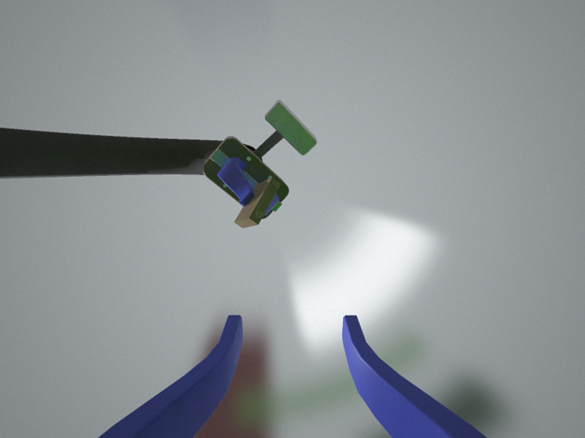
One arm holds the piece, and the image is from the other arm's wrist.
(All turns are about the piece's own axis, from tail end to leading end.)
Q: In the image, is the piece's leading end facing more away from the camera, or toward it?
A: Toward

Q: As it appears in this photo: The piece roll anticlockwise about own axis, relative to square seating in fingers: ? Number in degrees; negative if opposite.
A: 3

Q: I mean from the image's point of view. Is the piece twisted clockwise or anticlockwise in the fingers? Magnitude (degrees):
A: Anticlockwise, 3°

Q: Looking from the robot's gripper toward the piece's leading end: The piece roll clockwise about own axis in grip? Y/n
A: Yes

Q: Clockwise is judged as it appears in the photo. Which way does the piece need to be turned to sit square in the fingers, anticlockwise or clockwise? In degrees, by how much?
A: Clockwise, 3°
